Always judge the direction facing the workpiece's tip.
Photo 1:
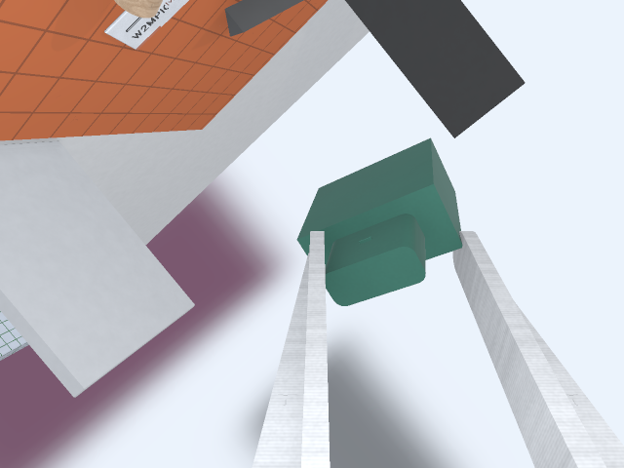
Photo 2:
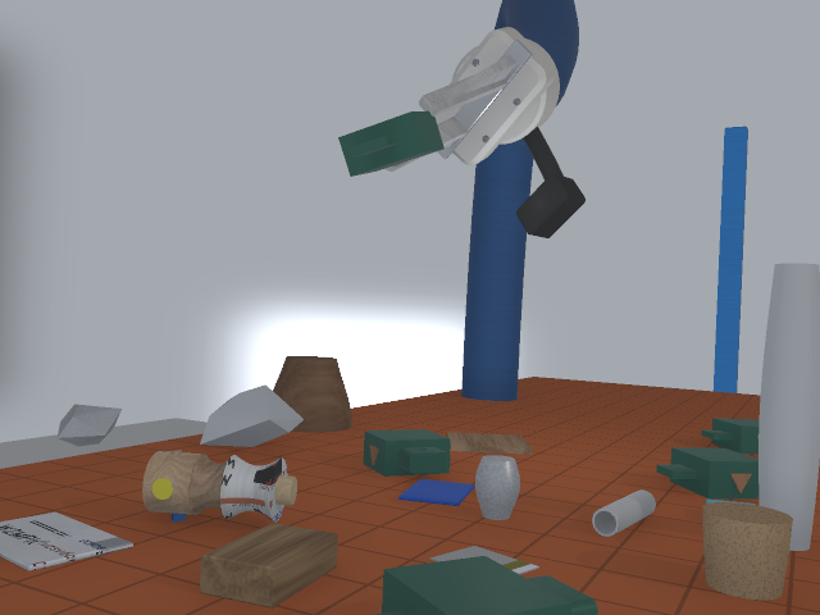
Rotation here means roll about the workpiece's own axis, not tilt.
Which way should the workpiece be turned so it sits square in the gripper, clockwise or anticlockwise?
Anticlockwise

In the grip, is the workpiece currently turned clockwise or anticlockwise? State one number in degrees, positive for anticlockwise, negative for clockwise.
-30
